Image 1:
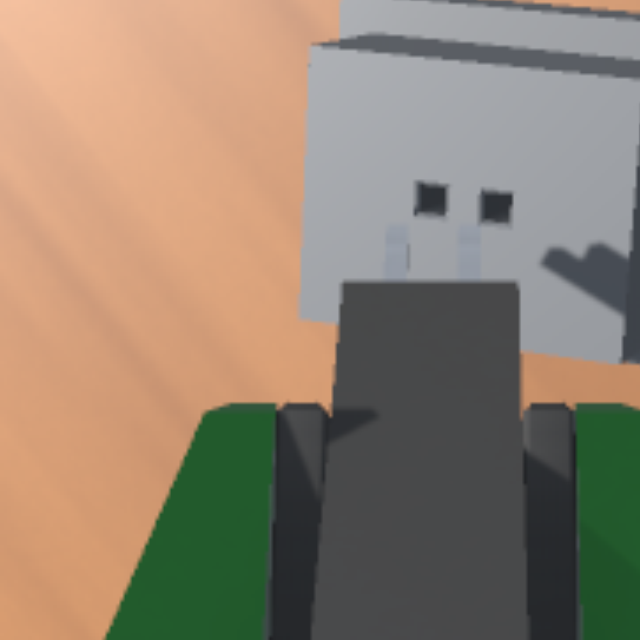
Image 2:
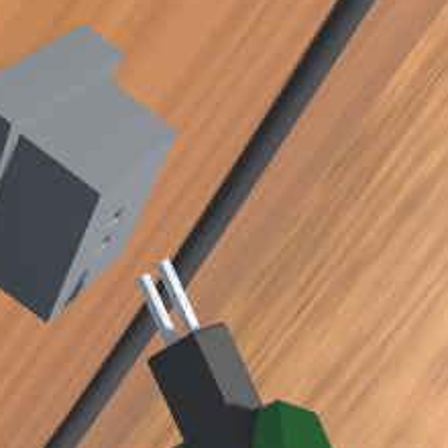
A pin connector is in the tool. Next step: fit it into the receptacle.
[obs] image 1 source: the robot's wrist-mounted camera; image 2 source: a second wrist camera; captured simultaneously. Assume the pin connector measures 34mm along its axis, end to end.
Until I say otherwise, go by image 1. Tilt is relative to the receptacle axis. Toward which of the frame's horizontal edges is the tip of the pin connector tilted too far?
Toward the top edge
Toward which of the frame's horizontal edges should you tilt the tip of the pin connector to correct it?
Toward the bottom edge
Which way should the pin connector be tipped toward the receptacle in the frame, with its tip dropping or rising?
dropping
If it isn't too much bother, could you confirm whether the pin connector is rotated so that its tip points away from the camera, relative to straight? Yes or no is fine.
Yes
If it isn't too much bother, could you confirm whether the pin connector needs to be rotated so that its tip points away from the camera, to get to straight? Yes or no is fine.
No
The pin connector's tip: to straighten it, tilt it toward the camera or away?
Toward, by 9°.
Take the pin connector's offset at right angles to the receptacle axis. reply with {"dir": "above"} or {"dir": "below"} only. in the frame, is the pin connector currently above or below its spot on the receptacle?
{"dir": "below"}
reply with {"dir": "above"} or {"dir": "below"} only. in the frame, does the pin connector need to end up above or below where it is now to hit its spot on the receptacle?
{"dir": "above"}
